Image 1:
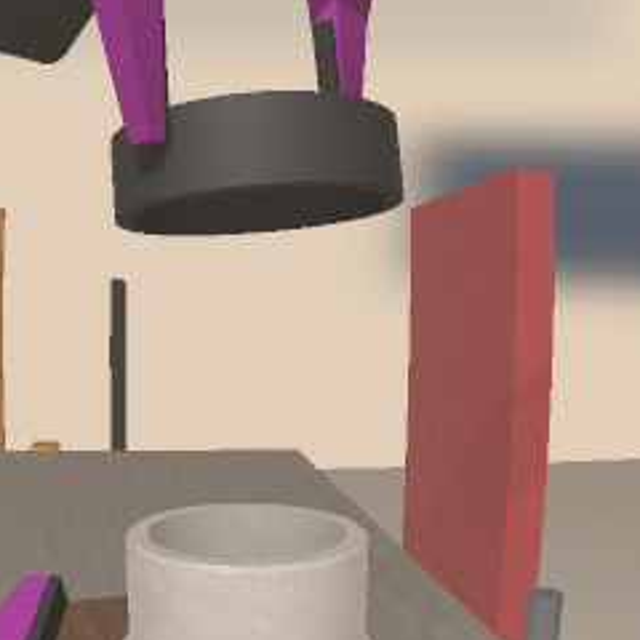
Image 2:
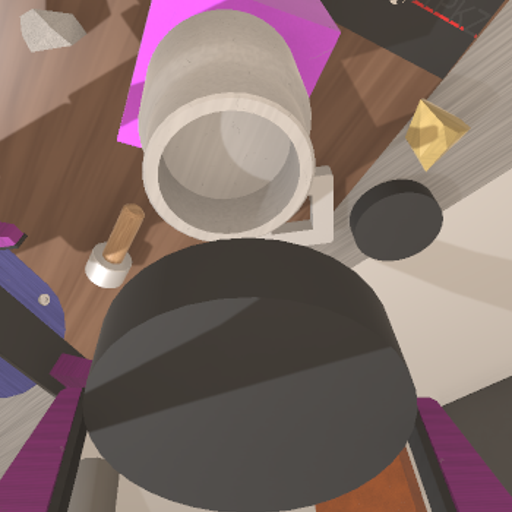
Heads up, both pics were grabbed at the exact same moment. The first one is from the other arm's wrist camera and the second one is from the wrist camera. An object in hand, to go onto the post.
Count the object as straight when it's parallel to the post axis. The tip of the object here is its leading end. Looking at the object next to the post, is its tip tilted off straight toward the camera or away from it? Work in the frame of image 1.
Its tip is tilted off toward the camera.
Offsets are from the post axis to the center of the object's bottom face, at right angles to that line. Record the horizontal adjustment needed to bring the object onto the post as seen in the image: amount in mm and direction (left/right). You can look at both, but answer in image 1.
1.6 mm left
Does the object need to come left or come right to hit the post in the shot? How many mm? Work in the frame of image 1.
Left, 1.6 mm
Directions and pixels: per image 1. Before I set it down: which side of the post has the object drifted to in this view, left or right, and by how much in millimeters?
Right, 1.6 millimeters
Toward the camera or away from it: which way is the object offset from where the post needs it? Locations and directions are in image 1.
Toward
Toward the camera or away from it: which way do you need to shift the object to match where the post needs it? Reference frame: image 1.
Away
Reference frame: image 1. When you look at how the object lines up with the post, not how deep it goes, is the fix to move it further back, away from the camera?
Yes
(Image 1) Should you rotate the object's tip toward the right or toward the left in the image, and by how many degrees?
Toward the left, 6°
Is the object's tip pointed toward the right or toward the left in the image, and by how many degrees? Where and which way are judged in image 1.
Toward the right, 6°
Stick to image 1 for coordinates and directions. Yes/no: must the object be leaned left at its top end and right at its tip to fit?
no
